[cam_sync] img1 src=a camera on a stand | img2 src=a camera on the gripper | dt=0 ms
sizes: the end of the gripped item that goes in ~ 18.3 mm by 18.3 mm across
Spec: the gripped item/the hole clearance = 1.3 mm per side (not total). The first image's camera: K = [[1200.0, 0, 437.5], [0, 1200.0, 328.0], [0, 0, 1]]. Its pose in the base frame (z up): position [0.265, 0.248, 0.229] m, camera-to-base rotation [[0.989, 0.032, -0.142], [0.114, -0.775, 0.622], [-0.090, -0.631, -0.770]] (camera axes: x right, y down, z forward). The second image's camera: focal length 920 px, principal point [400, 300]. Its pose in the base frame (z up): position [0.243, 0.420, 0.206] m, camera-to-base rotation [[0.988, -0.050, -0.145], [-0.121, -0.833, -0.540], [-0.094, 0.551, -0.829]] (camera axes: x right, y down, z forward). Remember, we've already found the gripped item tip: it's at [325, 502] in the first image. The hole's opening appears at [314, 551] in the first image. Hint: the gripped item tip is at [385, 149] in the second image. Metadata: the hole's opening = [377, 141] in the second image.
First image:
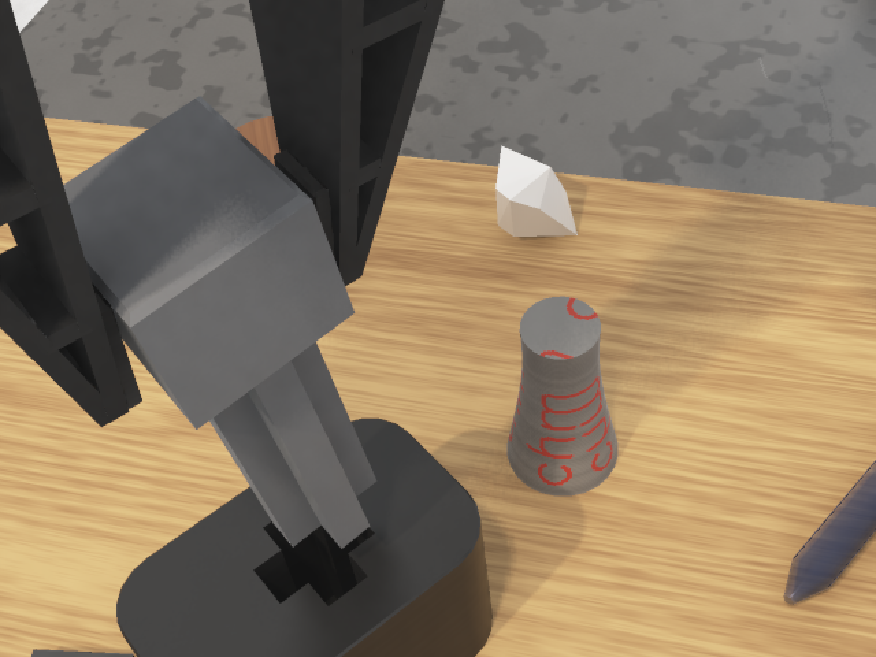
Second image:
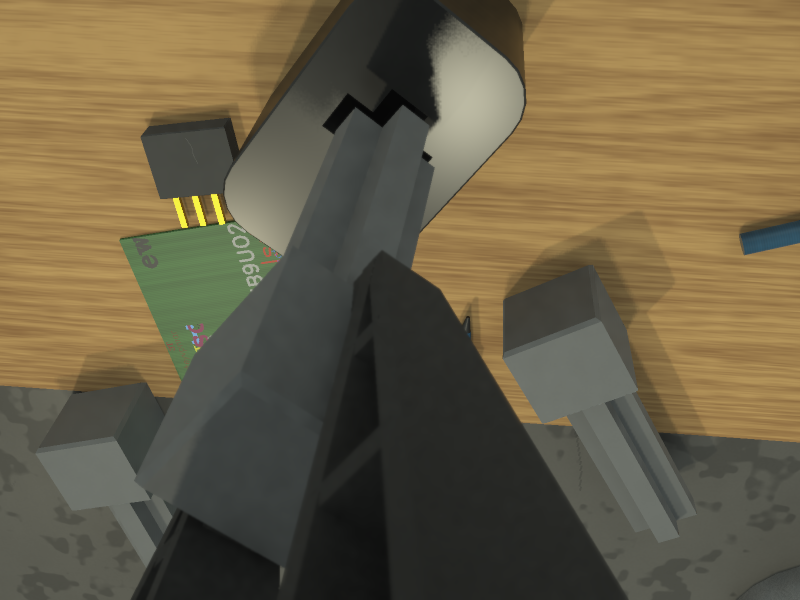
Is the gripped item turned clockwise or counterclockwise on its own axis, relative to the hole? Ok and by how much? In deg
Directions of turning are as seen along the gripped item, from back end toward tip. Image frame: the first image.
clockwise, 1 degree
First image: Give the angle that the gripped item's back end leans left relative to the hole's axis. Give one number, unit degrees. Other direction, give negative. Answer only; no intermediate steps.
5
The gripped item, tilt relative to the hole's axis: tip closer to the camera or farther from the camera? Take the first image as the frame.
farther
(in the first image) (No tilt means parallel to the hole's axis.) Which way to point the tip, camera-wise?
Toward the camera.
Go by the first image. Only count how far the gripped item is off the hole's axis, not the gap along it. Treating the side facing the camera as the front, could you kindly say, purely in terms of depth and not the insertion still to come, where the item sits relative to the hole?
Behind it
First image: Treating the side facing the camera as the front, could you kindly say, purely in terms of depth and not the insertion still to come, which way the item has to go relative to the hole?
Toward the front
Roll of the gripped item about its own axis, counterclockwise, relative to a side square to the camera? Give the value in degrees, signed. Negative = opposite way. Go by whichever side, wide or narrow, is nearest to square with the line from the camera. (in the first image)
11
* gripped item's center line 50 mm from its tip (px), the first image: [240, 341]
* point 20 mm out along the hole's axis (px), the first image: [294, 493]
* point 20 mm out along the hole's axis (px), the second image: [364, 187]
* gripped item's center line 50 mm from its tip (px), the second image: [329, 323]
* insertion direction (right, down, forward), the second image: [0.09, -0.55, 0.83]
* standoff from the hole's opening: 11.7 mm
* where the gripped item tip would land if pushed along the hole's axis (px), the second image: [392, 123]
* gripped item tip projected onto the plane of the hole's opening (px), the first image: [335, 535]
